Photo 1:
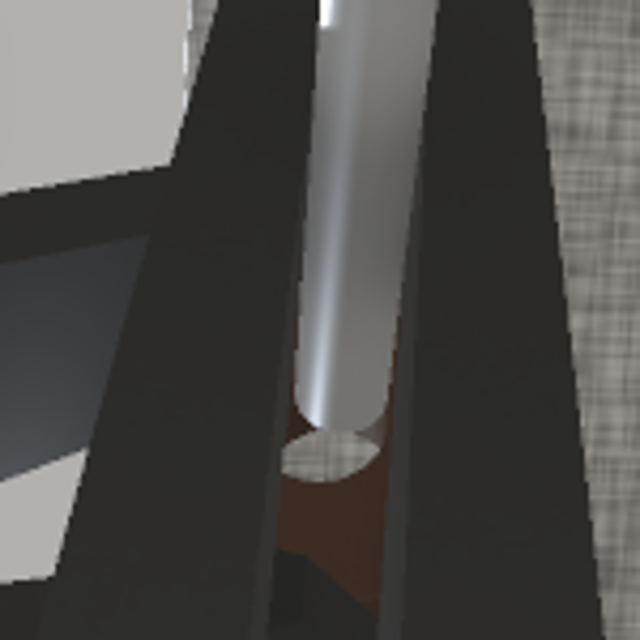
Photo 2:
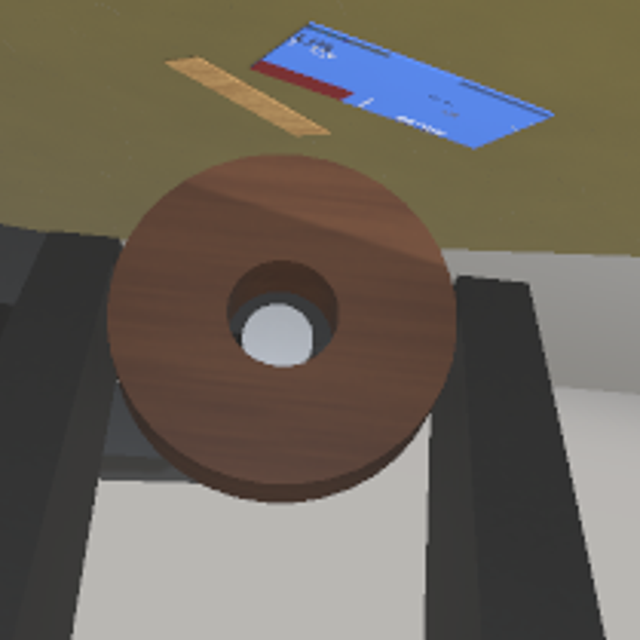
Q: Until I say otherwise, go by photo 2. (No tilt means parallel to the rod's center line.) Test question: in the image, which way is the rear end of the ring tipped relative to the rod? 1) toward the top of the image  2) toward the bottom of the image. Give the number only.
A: 1
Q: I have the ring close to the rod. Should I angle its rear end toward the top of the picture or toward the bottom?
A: Bottom
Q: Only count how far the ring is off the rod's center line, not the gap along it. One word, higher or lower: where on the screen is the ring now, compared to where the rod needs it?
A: lower
